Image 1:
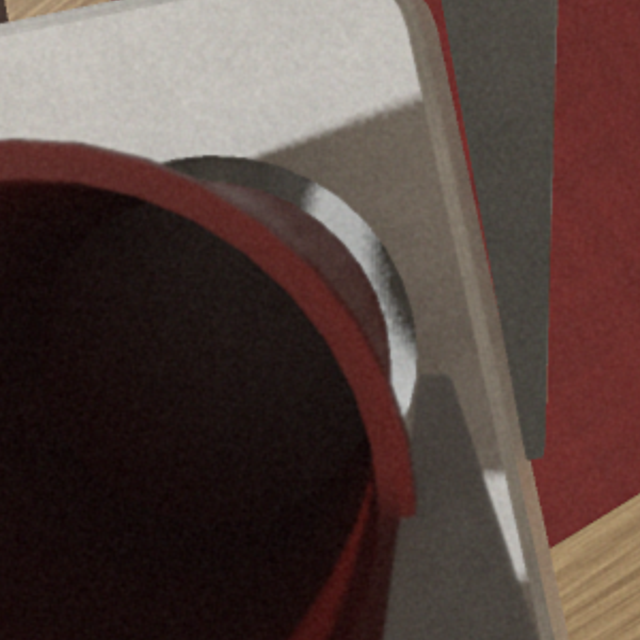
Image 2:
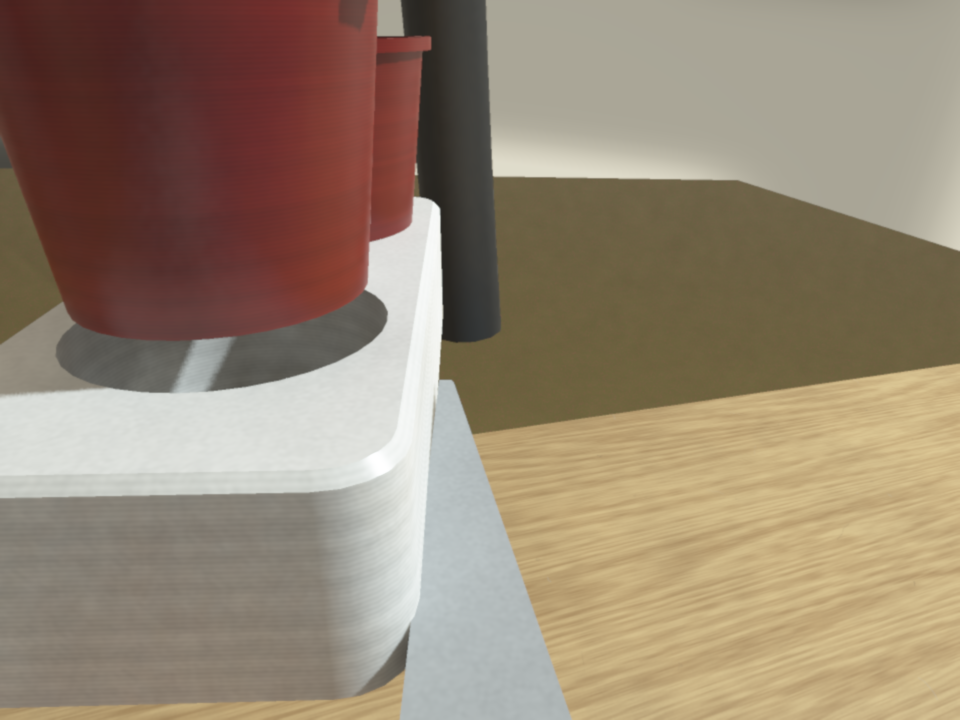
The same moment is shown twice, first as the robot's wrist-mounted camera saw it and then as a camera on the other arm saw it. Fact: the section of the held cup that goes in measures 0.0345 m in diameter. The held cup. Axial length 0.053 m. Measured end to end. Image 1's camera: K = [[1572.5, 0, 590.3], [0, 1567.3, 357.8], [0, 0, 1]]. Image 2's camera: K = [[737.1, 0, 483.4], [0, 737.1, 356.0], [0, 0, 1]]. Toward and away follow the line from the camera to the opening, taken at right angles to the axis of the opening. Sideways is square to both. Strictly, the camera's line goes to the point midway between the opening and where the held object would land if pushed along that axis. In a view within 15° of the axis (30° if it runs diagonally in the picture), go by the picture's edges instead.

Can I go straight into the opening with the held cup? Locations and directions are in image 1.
Yes. It's lined up and straight, so push it straight in.

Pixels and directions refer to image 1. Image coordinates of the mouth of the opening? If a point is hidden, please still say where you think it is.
(222, 350)

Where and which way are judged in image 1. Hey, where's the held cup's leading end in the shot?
(212, 359)

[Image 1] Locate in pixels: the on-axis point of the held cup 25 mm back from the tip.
(148, 417)

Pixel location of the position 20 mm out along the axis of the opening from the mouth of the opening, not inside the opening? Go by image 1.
(175, 392)

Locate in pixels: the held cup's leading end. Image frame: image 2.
(225, 285)

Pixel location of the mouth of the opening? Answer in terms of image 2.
(231, 322)

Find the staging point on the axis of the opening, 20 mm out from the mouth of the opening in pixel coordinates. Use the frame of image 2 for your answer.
(206, 158)

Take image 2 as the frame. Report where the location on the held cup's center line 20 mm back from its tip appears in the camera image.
(199, 114)

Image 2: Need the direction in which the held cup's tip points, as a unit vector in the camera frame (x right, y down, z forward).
[0.00, 0.91, 0.41]

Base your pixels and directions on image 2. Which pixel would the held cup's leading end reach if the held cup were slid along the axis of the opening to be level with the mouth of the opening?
(231, 322)

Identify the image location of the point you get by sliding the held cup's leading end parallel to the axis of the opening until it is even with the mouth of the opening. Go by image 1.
(222, 350)

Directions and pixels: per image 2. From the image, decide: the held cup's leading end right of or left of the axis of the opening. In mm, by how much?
0.0 mm
